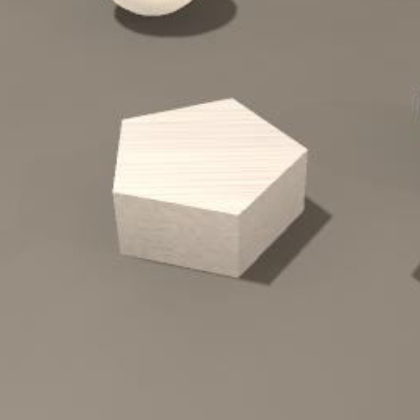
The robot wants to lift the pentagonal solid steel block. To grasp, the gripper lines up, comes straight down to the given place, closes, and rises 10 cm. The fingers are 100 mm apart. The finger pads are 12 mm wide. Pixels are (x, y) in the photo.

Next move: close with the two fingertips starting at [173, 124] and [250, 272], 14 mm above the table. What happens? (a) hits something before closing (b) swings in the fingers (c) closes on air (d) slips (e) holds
e
